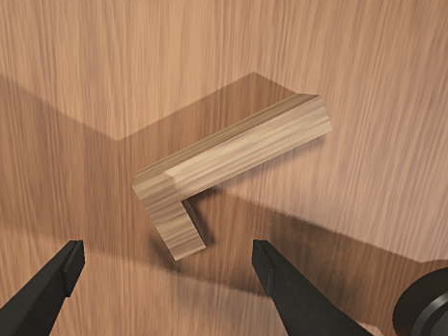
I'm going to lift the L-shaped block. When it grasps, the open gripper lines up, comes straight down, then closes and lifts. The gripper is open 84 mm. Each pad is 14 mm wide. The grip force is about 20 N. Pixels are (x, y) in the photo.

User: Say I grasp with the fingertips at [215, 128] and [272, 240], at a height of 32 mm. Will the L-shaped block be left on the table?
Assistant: Yes.
